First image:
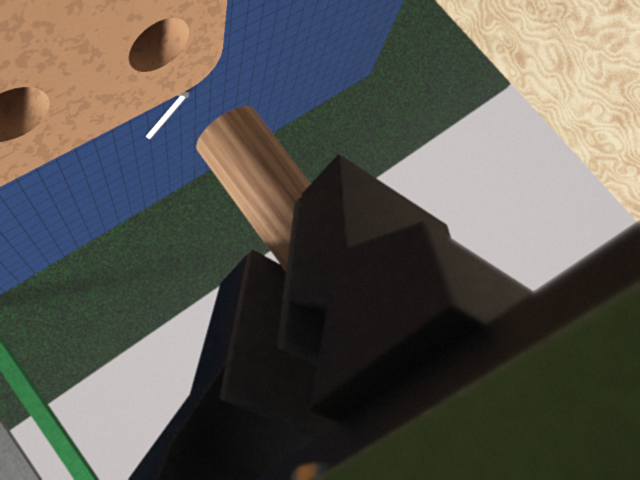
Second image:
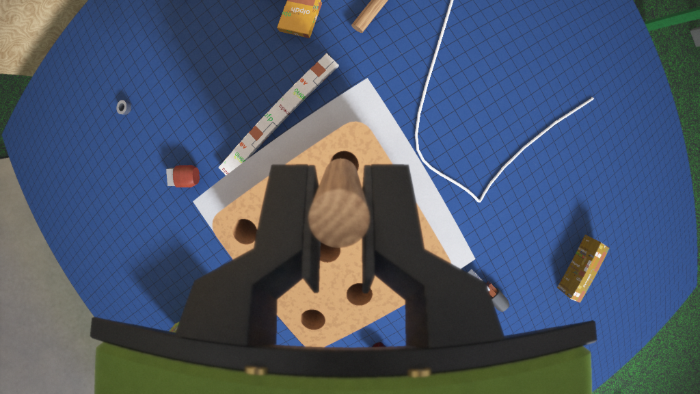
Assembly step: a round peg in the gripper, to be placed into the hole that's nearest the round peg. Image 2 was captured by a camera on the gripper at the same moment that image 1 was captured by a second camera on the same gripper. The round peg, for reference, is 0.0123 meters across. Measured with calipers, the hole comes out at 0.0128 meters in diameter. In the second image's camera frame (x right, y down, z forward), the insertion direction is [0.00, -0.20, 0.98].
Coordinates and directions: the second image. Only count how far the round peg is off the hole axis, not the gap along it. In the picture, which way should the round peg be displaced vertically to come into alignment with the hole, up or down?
Up
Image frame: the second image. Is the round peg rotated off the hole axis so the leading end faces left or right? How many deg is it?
1.2° left
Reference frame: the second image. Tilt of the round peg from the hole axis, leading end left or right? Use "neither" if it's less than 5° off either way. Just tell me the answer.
neither
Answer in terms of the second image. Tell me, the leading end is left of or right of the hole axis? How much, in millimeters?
1 mm left
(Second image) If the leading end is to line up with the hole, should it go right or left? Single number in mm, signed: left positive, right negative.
-1
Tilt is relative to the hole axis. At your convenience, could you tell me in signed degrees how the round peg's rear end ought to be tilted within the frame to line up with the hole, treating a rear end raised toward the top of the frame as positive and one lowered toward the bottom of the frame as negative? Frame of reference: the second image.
+1.9°
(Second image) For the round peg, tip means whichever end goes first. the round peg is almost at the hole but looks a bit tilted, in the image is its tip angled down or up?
its tip is angled up.
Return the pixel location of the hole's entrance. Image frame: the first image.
(159, 45)
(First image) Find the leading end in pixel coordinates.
(226, 130)
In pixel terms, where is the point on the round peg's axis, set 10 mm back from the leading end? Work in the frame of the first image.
(259, 174)
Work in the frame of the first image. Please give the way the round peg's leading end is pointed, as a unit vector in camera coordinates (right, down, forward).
[-0.59, -0.79, 0.16]
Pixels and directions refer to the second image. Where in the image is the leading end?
(341, 174)
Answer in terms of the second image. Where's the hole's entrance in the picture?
(344, 165)
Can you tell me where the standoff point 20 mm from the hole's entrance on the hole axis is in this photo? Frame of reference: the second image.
(343, 170)
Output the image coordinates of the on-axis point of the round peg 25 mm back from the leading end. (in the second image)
(340, 188)
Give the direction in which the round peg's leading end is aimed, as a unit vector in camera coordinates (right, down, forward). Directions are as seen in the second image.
[-0.02, -0.23, 0.97]
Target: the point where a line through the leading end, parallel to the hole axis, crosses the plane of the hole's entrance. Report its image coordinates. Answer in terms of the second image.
(342, 168)
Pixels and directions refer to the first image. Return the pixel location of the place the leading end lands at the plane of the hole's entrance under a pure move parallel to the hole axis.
(155, 42)
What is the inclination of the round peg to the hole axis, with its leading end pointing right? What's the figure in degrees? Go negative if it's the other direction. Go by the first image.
+2.0
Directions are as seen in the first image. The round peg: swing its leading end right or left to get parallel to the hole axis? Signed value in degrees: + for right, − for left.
-2.0
